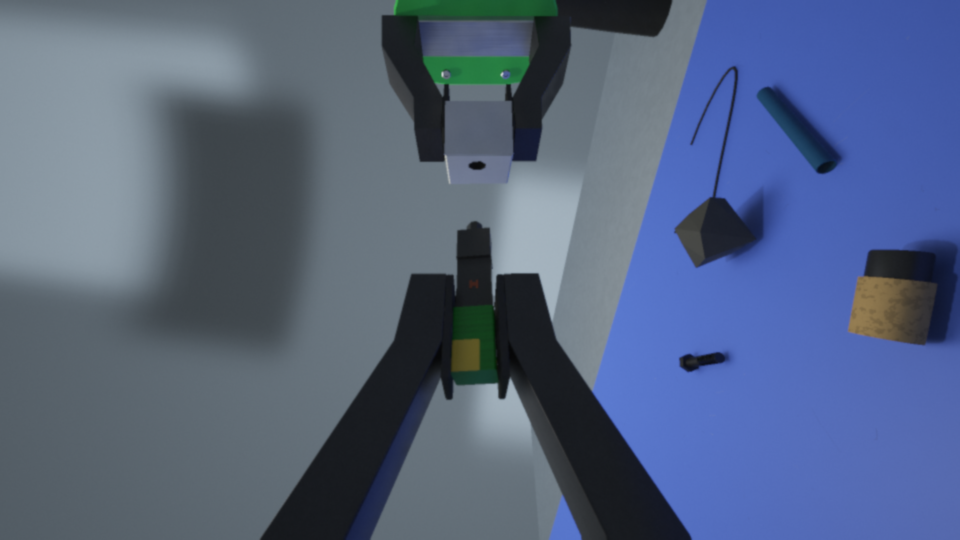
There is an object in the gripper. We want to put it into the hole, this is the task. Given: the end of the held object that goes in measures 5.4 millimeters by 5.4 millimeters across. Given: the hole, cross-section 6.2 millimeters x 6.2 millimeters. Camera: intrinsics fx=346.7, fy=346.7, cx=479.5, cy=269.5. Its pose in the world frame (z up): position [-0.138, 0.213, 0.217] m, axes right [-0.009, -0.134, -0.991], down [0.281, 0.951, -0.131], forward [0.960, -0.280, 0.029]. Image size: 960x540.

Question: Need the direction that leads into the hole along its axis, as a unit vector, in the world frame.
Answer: [-0.06, -0.99, 0.15]
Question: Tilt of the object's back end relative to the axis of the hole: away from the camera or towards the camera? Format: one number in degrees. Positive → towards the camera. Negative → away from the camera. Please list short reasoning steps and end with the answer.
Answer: If it were straight, the object would be seen about 70° from end-on
It's seen about 45° from end-on
Its back end leans 70 - 45 = 25° towards the camera, so its tip points away from the camera
Answer: +25
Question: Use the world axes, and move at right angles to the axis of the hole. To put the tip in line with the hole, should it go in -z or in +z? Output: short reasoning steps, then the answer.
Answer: Move right ≈ 1.1 mm, along [0.00, -0.15, -0.99]
Move away from the camera ≈ 2.4 mm, along [1.00, -0.06, 0.01]
z: 1.1 × -0.99 + 2.4 × 0.01 = -1.1 mm
Answer: -z
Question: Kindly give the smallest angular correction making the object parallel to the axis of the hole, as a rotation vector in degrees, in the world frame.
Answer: [0, -4, -24]
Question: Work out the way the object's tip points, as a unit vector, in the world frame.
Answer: [0.36, -0.92, 0.13]
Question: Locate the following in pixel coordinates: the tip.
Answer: (474, 225)
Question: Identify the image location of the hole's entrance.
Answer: (477, 165)
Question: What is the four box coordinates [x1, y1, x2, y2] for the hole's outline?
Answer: [468, 161, 485, 170]
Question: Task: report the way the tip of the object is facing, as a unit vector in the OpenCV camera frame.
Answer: [-0.01, -0.79, 0.61]
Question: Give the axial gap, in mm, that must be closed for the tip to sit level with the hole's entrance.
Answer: 23.8 mm
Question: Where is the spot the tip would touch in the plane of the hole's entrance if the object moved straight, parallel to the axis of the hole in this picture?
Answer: (474, 162)
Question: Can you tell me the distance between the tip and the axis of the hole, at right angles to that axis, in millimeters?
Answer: 2.7 mm
